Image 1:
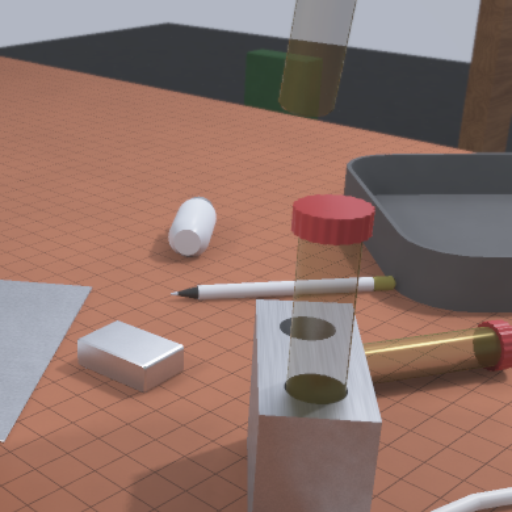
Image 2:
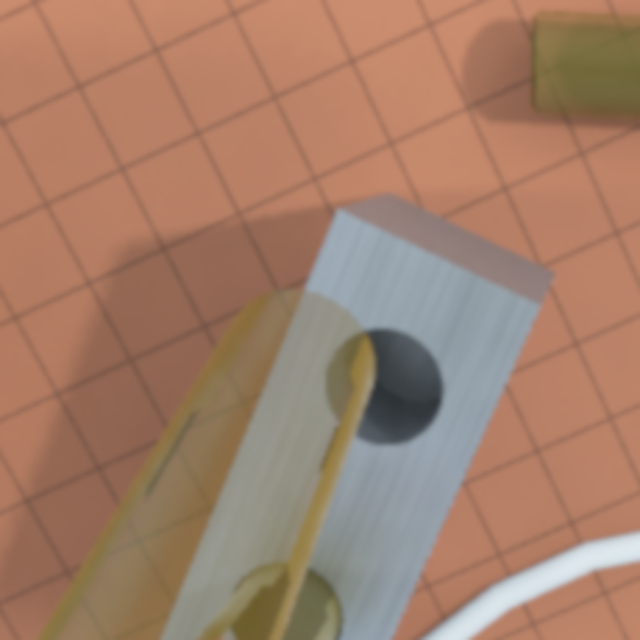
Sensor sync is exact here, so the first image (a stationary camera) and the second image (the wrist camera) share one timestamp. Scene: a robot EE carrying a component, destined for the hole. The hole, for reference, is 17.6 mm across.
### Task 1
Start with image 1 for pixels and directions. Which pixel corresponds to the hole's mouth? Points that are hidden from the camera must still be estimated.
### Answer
x=307, y=328
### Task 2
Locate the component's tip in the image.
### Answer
x=305, y=106
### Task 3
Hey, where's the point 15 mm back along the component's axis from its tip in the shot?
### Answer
x=315, y=58
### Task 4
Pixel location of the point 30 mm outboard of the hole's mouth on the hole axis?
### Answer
x=315, y=239
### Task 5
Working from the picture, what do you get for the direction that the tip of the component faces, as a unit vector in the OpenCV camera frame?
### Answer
[-0.05, 0.81, 0.58]
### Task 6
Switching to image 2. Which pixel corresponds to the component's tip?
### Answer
x=300, y=359
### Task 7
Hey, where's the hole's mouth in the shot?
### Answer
x=384, y=387
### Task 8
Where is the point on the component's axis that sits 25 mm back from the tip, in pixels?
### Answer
x=260, y=443
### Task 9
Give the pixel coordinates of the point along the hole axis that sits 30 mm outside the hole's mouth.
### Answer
x=354, y=421
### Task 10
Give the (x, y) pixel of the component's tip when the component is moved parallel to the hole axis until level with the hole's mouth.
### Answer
x=383, y=297
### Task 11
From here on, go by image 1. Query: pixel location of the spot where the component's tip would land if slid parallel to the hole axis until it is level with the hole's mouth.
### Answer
x=289, y=311
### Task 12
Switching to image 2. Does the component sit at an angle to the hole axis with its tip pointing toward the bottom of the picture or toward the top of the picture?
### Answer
up
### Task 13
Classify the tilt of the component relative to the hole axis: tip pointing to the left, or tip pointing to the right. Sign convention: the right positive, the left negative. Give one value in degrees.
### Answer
0
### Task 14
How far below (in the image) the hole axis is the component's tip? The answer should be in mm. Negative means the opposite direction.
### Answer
-13
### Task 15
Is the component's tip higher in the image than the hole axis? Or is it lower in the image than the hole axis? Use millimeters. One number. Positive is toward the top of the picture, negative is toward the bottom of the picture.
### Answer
13
